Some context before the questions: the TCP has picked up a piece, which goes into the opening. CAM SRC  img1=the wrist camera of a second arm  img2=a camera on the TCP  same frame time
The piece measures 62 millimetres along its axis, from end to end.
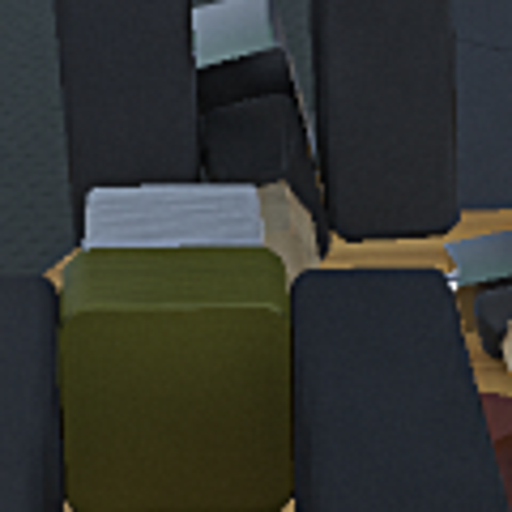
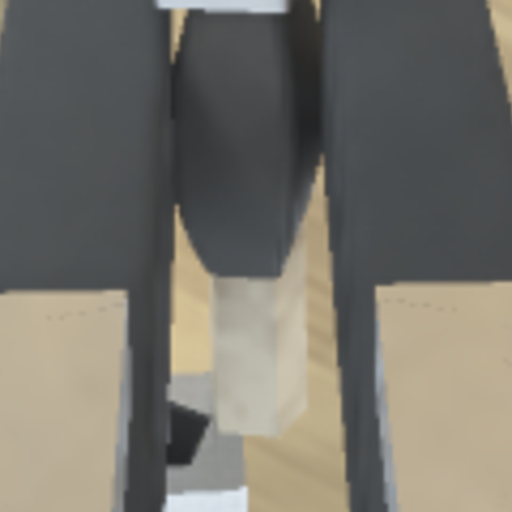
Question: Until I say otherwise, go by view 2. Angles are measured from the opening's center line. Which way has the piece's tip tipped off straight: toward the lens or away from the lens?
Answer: Toward the lens, by 8°.
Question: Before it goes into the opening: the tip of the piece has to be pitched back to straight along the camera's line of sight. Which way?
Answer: Away from the lens
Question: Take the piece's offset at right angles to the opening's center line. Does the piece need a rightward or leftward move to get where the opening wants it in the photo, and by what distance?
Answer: Leftward, 8 mm
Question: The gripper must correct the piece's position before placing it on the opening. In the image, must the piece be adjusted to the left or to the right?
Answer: To the left
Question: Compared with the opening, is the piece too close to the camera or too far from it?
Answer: Too far
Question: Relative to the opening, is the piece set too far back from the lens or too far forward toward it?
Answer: Too far back from the lens, 1 mm.
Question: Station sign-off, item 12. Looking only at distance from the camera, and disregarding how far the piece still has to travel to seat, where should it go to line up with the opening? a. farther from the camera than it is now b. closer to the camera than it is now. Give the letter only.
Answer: b
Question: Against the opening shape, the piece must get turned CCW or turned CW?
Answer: CCW
